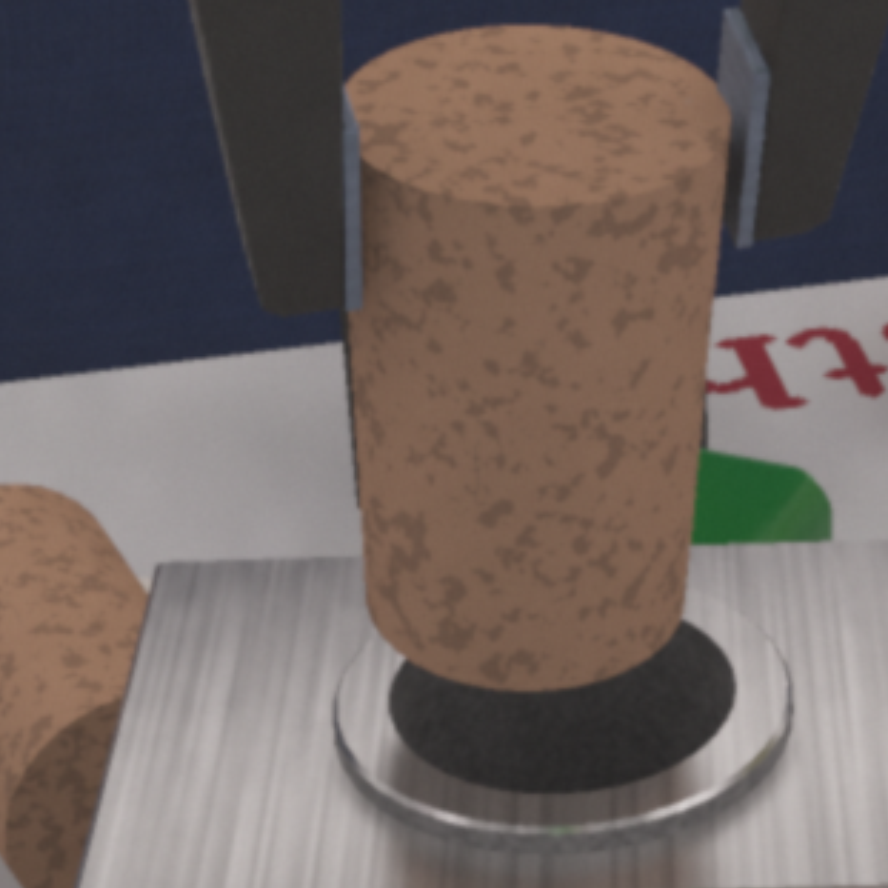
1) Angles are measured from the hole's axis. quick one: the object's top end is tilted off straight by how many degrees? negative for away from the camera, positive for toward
+4°
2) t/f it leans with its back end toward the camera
true
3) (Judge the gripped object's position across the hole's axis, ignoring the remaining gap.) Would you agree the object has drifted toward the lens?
No
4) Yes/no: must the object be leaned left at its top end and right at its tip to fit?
yes
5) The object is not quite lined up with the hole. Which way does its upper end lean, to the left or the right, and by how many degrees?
To the right, 4°
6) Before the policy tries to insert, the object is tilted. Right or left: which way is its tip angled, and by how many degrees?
Left, 4 degrees
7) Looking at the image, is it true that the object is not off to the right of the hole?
Yes
